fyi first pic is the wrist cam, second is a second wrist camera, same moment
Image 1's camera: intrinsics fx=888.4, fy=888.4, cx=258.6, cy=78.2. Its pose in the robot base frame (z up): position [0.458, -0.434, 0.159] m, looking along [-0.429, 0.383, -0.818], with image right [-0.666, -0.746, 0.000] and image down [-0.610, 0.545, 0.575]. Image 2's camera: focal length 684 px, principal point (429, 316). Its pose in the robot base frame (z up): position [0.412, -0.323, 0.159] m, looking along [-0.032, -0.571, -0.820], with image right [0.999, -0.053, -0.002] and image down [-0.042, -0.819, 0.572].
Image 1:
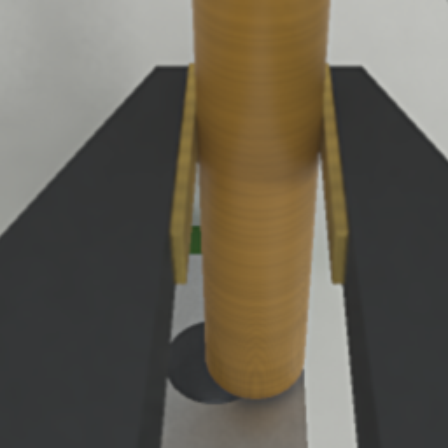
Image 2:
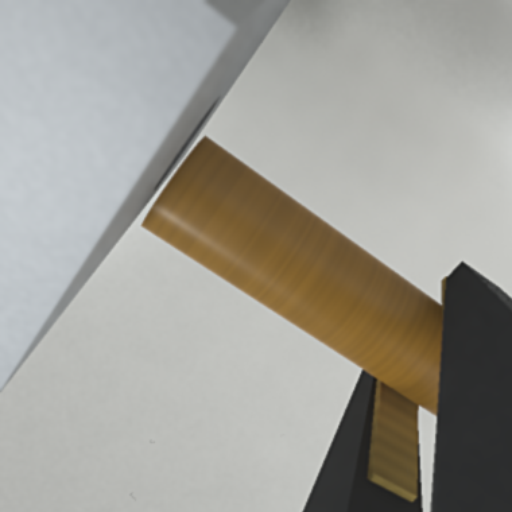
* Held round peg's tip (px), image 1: (255, 354)
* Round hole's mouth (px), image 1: (215, 360)
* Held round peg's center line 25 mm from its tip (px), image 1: (257, 241)
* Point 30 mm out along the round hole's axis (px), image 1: (215, 216)
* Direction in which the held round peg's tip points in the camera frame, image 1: [-0.01, 0.80, 0.61]
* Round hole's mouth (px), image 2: (187, 143)
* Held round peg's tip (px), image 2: (173, 180)
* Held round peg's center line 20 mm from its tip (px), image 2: (297, 265)
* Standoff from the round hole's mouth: 1.2 mm
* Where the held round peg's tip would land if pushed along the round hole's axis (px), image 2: (165, 175)
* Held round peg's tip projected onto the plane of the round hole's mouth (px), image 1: (255, 359)

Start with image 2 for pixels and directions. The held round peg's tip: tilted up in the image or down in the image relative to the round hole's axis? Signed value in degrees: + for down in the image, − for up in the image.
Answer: 0

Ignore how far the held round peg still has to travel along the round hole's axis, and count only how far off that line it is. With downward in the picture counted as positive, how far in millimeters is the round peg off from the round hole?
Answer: +5.2 mm

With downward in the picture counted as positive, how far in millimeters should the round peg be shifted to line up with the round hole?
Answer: -5.2 mm

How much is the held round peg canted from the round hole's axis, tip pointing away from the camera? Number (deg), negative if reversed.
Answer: 2

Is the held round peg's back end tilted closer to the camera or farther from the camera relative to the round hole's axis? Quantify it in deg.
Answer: 2° closer

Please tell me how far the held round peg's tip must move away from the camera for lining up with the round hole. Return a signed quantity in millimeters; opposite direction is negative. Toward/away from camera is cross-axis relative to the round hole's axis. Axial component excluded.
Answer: -3.2

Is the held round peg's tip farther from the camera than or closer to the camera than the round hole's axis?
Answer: Farther

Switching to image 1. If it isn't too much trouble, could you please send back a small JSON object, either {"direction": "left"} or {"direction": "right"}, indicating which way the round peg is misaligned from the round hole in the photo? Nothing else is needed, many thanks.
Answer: {"direction": "right"}

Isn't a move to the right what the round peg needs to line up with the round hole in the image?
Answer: No
